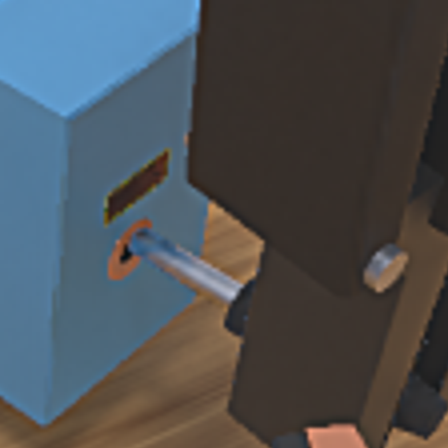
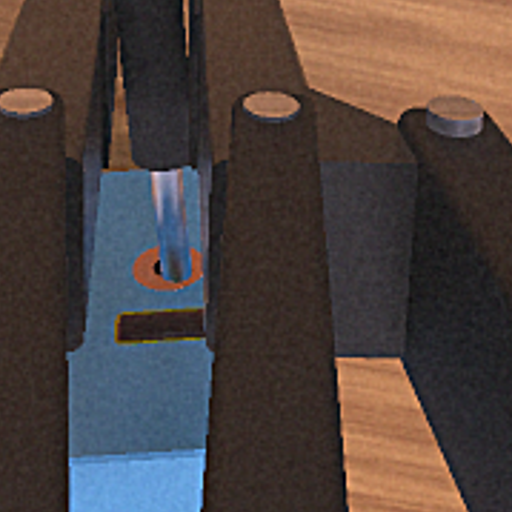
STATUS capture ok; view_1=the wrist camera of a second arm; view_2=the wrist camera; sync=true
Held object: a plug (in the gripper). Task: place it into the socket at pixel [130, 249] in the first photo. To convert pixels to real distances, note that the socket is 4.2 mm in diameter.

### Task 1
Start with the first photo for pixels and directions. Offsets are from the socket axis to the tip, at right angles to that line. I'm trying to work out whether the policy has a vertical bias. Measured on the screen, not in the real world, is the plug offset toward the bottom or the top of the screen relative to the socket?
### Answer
Top

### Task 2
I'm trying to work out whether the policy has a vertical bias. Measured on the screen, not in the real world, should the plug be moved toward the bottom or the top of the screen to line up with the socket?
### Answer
Bottom

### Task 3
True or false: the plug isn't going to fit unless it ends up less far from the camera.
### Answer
False
